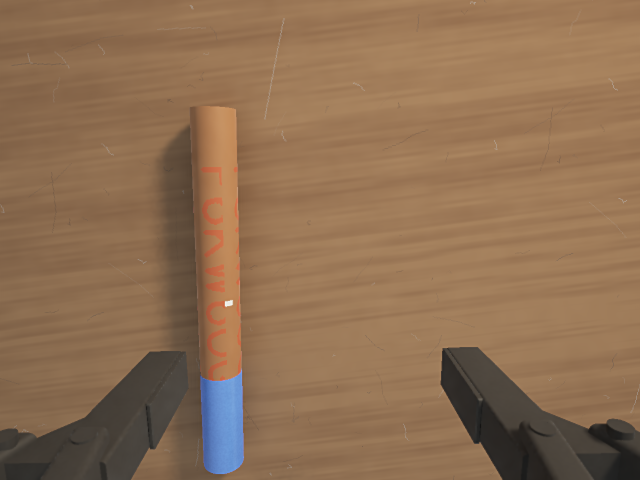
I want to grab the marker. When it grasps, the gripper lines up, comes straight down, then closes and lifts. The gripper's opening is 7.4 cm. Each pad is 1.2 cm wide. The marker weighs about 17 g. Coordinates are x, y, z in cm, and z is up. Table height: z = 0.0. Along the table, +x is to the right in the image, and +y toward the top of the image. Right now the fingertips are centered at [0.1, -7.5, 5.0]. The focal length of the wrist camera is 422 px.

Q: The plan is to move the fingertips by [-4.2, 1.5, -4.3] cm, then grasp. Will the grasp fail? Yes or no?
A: No

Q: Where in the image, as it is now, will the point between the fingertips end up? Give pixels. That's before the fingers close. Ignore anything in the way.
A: [205, 277]

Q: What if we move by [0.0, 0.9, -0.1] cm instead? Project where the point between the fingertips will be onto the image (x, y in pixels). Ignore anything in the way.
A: [315, 336]

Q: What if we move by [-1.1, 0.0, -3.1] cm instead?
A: [284, 327]

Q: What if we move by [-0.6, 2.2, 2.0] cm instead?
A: [289, 320]

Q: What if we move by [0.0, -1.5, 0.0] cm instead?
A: [315, 414]

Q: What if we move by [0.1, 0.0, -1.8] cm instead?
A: [318, 341]
